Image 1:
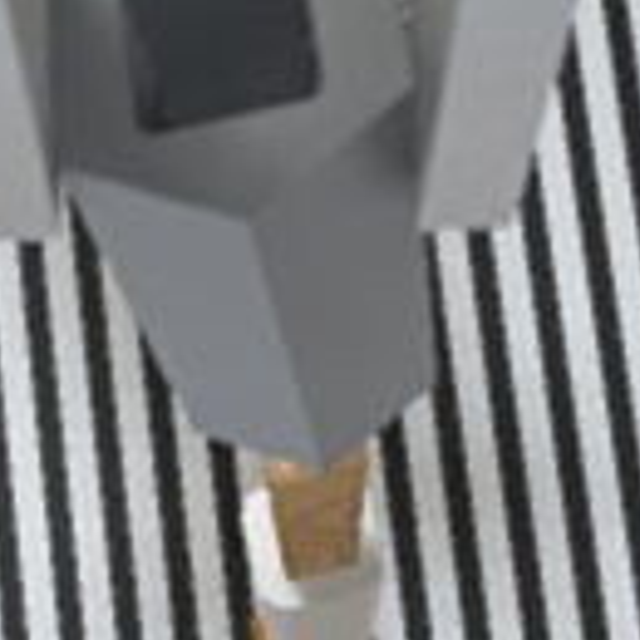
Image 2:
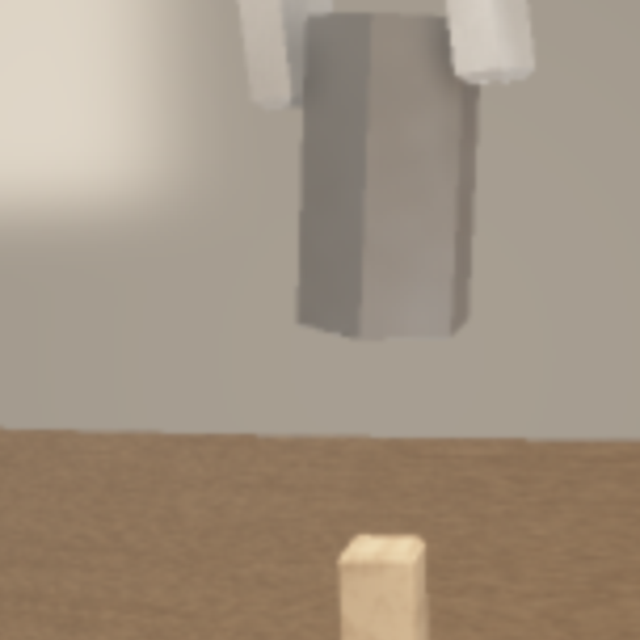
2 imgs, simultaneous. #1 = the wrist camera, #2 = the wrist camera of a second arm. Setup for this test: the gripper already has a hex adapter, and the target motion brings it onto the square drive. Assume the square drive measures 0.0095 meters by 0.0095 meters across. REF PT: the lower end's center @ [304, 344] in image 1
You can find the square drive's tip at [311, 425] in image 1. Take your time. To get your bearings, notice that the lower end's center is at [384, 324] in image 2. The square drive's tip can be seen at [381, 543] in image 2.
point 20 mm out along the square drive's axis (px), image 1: [309, 347]
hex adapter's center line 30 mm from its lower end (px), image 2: [393, 76]
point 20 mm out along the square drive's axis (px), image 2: [375, 383]
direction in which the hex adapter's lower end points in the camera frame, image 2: [-0.04, 0.98, 0.21]
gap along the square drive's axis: 26.9 mm
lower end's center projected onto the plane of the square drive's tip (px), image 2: [391, 538]
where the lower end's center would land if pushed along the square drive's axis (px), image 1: [307, 450]
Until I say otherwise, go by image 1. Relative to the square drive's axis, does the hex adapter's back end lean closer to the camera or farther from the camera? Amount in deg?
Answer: farther, 4°
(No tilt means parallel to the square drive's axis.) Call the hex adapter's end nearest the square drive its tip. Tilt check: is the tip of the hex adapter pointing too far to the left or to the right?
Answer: right
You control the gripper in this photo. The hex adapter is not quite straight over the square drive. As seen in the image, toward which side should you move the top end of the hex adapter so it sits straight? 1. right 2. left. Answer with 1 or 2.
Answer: 1
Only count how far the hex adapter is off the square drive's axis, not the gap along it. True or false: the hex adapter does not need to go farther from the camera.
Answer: False
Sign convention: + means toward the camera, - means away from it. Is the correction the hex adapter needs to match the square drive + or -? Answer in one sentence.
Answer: The correction is -.
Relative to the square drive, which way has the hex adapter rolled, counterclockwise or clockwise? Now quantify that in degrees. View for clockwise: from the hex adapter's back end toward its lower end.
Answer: clockwise, 4°
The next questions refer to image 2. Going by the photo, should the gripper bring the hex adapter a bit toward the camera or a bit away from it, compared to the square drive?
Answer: A bit toward the camera, 2.1 mm.
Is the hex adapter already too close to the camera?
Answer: No
